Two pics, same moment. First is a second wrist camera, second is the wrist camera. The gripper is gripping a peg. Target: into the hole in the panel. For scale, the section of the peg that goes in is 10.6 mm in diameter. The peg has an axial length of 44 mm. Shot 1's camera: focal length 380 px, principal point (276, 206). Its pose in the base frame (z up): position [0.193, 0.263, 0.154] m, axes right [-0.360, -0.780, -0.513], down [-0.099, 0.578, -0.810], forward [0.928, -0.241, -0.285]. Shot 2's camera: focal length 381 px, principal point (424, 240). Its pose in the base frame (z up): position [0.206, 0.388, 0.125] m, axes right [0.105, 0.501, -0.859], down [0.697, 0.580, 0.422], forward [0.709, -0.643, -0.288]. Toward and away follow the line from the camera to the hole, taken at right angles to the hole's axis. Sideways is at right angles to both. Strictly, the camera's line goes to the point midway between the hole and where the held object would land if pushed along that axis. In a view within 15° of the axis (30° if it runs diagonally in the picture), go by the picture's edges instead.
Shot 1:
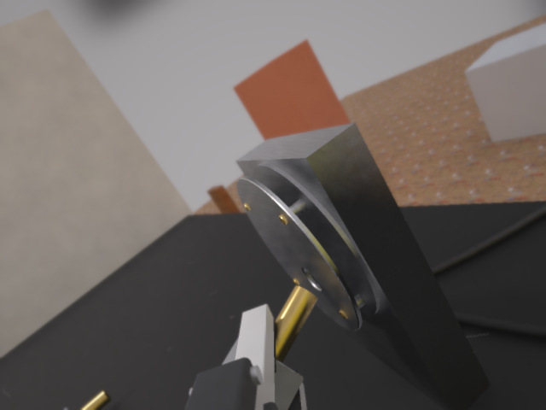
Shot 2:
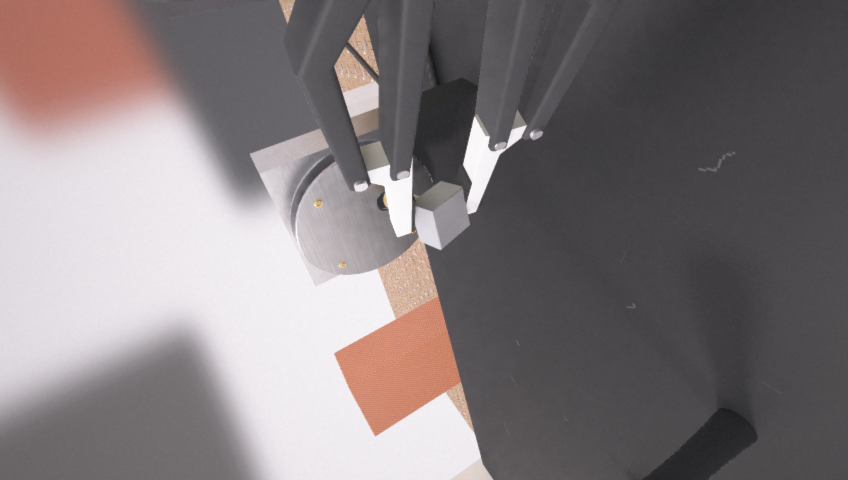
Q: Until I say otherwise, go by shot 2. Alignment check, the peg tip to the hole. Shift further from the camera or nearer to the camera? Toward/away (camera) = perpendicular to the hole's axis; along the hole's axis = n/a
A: further

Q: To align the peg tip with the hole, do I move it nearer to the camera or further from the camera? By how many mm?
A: further, 5 mm

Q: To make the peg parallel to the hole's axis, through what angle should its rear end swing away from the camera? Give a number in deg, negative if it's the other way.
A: 4

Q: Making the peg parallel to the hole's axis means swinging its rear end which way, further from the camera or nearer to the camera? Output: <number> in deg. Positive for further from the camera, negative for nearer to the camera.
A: 4

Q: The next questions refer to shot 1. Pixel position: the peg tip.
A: (306, 292)

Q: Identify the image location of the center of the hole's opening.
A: (311, 278)

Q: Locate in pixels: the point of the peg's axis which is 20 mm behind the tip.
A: (282, 335)

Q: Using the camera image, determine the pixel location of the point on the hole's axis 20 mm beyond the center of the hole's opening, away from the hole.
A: (275, 308)

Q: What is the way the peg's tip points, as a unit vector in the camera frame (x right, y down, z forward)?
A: [0.52, -0.79, 0.32]

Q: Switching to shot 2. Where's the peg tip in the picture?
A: (391, 198)

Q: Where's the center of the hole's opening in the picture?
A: (387, 200)

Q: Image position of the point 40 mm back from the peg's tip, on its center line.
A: (446, 216)

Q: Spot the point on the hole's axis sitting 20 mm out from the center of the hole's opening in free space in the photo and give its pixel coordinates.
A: (404, 220)

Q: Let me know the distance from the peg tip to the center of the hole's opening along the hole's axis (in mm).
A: 6 mm

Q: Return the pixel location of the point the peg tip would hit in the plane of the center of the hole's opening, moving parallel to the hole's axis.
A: (386, 192)

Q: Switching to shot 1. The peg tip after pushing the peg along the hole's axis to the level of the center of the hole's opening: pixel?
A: (317, 283)
